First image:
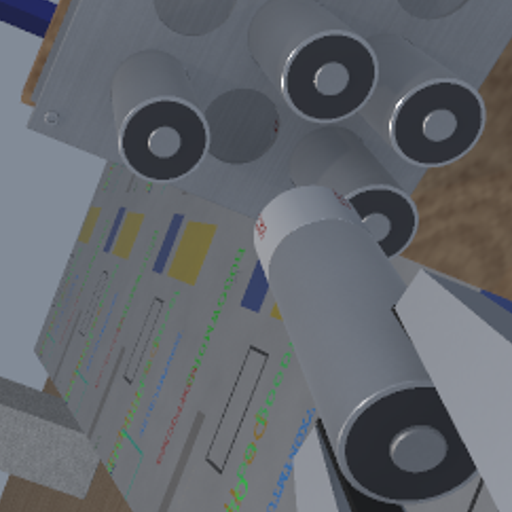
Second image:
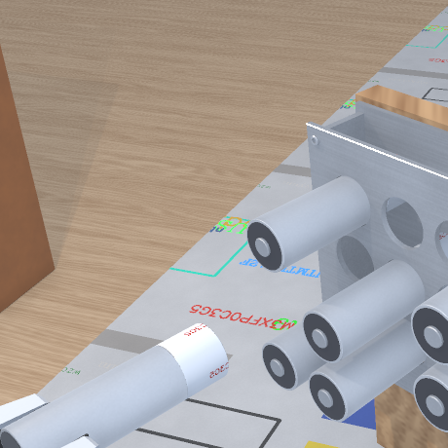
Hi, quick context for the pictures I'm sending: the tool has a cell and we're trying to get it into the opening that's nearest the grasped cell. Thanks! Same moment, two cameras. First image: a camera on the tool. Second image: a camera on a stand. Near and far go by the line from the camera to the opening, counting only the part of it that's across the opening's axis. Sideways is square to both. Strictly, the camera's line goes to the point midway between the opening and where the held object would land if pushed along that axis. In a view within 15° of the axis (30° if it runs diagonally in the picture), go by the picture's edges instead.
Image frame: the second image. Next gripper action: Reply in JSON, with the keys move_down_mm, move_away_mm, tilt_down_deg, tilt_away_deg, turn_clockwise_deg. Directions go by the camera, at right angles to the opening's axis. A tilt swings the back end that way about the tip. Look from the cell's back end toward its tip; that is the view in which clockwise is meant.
{"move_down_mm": -1.7, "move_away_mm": 0.2, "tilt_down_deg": 1, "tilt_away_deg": 0, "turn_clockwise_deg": 0}
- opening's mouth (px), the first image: (240, 126)
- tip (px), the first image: (305, 232)
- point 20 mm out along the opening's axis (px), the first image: (253, 151)
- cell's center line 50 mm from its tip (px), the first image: (374, 365)
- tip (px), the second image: (210, 349)
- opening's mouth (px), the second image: (354, 260)
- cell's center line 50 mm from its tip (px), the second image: (79, 424)
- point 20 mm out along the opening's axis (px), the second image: (318, 281)
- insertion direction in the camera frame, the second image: [0.65, -0.35, 0.67]
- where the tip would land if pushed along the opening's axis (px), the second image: (357, 263)
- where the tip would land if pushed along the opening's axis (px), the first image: (245, 124)
